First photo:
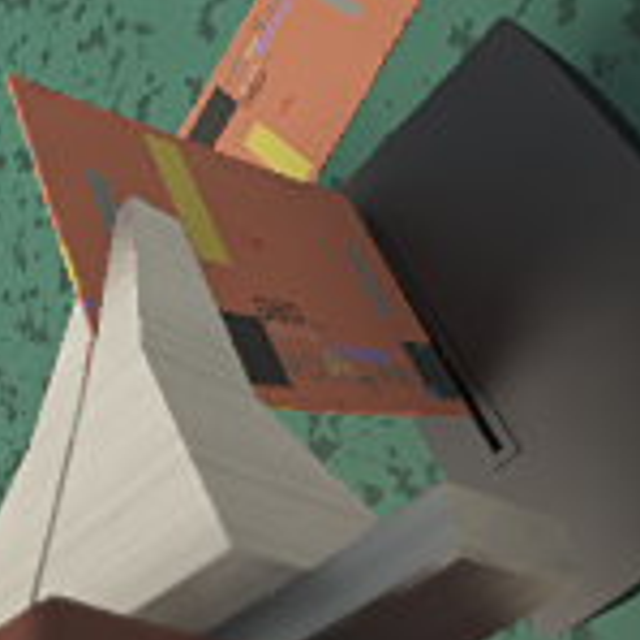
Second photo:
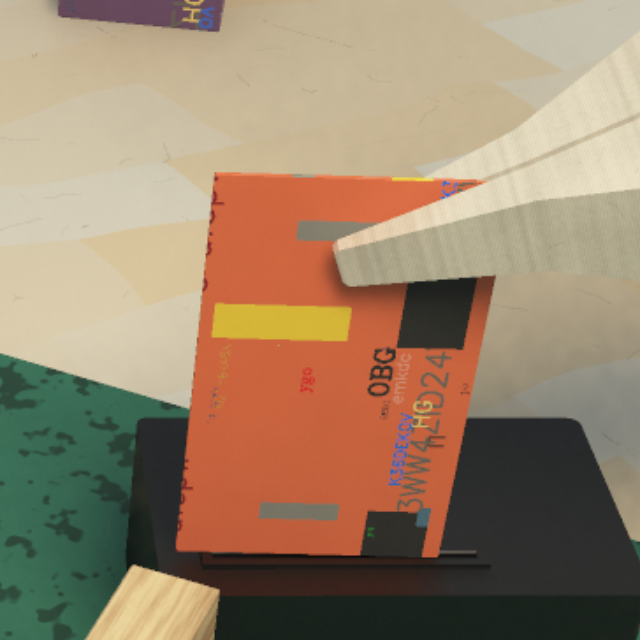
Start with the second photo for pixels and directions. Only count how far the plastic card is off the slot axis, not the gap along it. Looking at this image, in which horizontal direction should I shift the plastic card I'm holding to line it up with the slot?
To the right.
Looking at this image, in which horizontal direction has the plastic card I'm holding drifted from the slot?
To the left.
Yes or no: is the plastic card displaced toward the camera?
Yes
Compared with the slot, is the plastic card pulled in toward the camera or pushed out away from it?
Pulled in
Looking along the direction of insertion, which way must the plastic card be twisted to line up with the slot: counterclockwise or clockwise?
counterclockwise
